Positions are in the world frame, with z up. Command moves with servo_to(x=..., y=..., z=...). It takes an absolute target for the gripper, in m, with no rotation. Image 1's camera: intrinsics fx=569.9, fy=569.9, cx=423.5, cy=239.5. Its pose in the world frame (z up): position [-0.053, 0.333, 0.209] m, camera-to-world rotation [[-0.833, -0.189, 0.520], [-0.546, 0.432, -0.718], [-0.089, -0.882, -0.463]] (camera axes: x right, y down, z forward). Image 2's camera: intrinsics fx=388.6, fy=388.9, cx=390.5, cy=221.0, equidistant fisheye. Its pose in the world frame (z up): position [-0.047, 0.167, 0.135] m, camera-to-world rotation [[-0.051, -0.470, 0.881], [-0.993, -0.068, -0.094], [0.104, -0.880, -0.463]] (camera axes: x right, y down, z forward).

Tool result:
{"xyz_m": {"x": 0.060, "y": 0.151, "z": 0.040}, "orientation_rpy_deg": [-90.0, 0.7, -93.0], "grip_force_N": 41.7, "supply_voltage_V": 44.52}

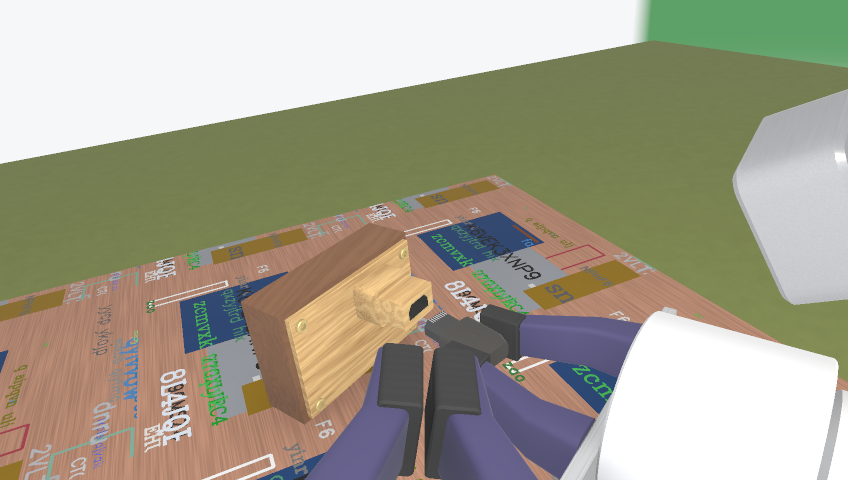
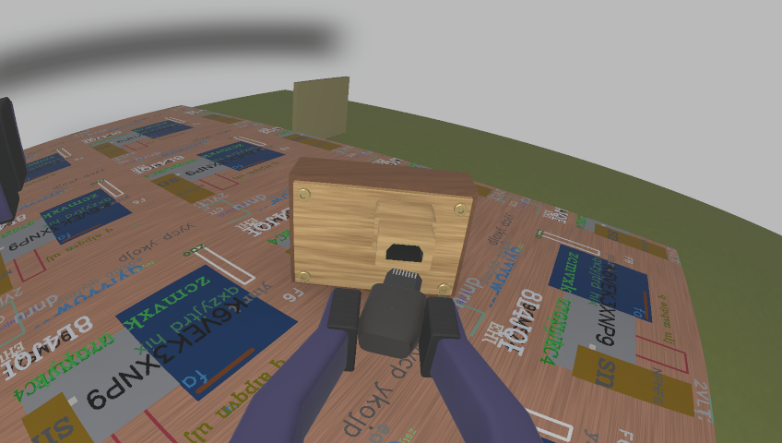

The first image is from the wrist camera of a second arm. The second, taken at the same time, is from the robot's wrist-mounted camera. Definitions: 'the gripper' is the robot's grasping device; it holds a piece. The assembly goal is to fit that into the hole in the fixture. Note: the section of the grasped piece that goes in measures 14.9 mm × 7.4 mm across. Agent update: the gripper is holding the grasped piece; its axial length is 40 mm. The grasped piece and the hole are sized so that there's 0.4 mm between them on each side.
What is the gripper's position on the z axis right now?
0.040
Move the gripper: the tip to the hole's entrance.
servo_to(x=0.070, y=0.151, z=0.046)
